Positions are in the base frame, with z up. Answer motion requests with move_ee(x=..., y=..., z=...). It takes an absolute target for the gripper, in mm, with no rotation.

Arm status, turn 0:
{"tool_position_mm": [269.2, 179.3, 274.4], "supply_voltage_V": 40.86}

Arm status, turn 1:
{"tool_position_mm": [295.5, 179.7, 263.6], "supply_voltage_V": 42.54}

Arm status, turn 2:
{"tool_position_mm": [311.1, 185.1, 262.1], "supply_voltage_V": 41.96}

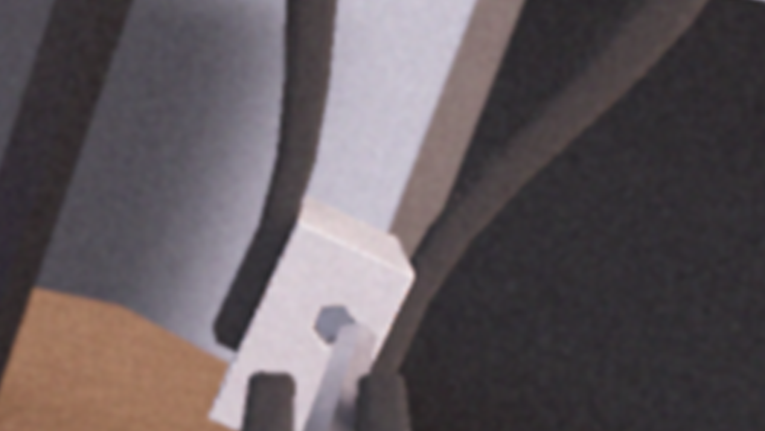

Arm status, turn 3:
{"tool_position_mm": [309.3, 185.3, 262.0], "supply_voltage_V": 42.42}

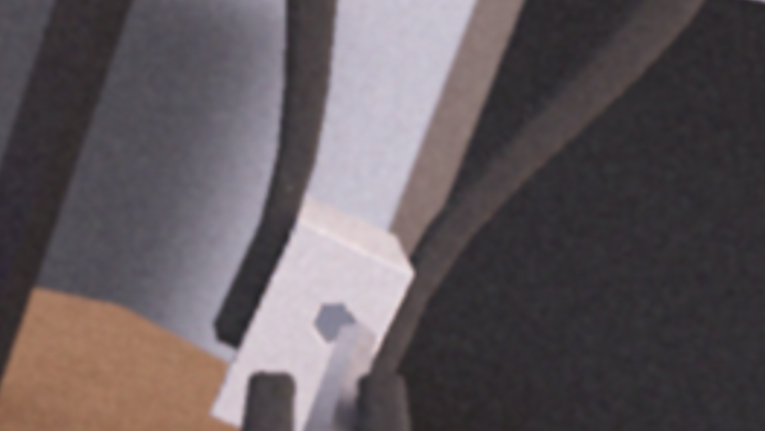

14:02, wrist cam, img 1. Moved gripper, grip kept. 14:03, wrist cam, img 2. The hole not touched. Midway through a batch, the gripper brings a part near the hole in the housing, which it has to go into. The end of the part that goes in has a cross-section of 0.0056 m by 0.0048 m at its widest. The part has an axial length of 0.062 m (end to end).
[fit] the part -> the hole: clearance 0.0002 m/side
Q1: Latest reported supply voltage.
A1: 42.42 V
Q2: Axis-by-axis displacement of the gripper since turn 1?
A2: [13.8, 5.6, -1.6]
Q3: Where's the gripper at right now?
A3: [309.3, 185.3, 262.0]
